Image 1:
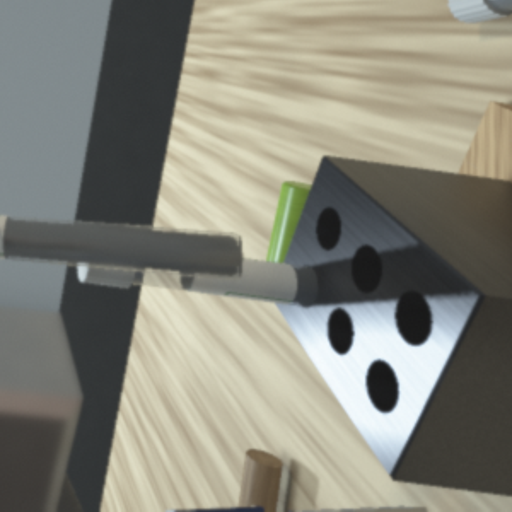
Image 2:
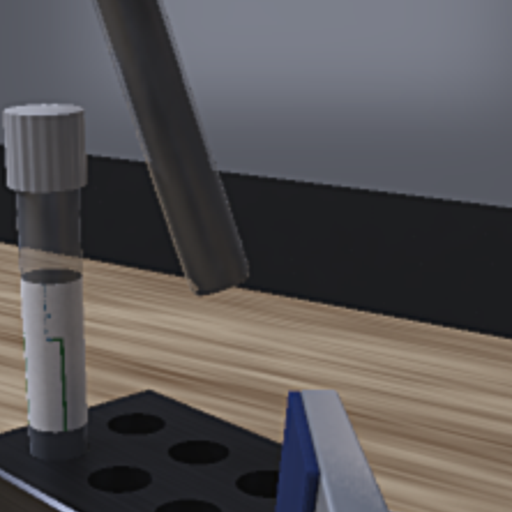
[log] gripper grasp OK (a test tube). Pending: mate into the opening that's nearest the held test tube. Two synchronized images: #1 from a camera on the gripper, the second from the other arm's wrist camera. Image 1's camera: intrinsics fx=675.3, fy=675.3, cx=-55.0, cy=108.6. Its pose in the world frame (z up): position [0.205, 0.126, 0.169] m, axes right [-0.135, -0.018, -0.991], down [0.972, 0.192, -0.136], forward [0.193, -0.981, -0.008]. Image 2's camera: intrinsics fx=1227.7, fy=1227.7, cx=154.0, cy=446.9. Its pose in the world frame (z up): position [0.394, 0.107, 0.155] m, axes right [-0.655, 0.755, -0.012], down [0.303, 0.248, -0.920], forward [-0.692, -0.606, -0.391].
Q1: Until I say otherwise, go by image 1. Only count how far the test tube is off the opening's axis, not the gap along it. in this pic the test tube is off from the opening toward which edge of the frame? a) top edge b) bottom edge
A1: b

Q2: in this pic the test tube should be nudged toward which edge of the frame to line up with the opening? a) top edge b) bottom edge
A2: a

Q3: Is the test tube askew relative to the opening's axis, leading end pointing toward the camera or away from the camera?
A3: toward

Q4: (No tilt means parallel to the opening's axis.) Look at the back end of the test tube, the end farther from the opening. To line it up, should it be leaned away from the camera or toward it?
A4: Toward it

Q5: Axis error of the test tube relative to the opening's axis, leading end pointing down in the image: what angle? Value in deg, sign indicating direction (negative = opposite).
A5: -3

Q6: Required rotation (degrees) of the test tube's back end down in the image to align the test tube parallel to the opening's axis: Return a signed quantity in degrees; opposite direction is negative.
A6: -3

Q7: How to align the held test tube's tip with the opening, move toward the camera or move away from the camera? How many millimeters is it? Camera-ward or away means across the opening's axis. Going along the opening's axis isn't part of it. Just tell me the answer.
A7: 4 mm away
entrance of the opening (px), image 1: (366,268)
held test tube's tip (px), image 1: (240,256)
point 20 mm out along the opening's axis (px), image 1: (271,255)
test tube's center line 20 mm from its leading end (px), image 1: (137,248)
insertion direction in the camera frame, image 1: [0.99, 0.14, 0.01]
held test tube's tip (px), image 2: (221,285)
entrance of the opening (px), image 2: (198,452)
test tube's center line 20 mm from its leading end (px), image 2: (179,156)
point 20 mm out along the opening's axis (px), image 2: (199,333)
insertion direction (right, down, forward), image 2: [0.01, 0.92, 0.39]
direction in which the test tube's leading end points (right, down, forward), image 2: [0.33, 0.89, 0.31]
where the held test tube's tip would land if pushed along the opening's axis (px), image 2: (219,457)
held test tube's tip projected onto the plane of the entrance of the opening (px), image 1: (378,275)

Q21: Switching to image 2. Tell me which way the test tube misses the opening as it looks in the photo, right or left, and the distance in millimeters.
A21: Right, 3 millimeters

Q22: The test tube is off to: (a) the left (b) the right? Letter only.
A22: b
